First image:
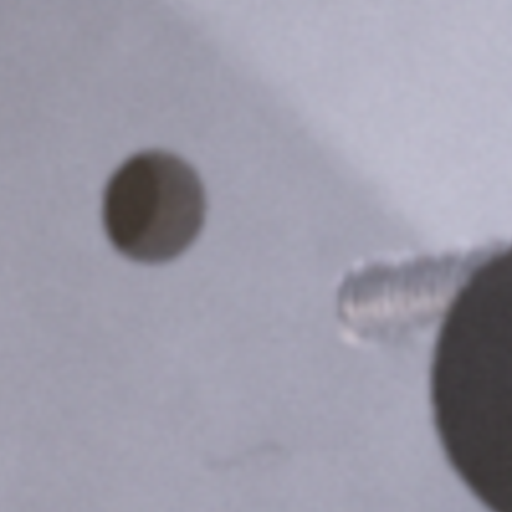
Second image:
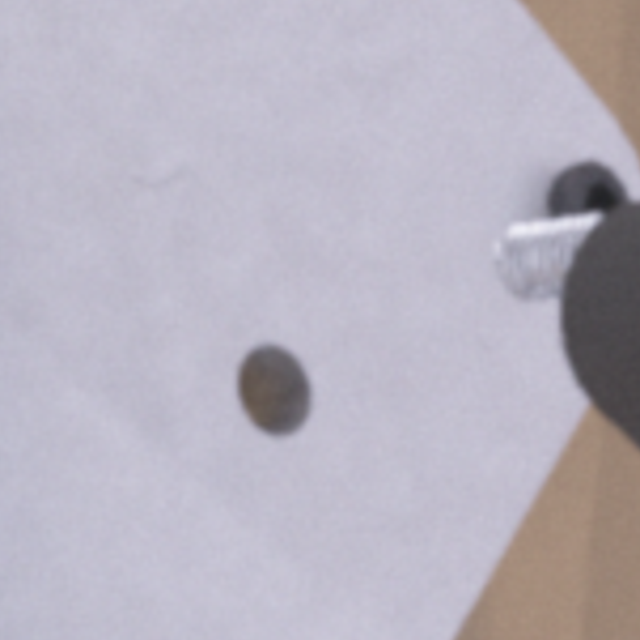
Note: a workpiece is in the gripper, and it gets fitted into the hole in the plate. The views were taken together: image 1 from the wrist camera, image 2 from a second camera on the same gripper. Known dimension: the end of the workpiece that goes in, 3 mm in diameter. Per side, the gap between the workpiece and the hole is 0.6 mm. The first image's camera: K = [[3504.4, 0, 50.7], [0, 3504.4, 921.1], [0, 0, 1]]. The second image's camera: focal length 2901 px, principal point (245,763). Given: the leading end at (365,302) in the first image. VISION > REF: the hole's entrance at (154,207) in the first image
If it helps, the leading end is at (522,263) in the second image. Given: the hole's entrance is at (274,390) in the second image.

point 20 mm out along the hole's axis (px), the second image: (598,277)

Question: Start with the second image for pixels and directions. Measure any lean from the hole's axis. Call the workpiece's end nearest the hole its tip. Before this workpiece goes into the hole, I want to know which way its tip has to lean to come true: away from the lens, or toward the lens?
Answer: Toward the lens

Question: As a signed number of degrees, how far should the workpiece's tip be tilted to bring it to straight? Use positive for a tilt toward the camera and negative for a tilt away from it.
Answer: +11°

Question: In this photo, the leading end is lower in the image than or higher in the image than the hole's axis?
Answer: higher

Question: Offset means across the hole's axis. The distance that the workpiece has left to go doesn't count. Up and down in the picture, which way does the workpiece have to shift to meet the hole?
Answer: Down
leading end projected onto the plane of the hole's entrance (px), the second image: (261,358)
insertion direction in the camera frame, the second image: [-0.60, 0.11, 0.79]
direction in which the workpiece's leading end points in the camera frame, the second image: [-0.50, -0.09, 0.86]
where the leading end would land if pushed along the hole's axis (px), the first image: (164,246)

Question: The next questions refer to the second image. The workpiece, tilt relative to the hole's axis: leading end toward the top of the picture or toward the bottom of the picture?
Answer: up

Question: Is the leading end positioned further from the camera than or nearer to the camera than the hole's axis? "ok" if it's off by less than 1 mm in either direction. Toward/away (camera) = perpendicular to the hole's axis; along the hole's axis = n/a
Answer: ok
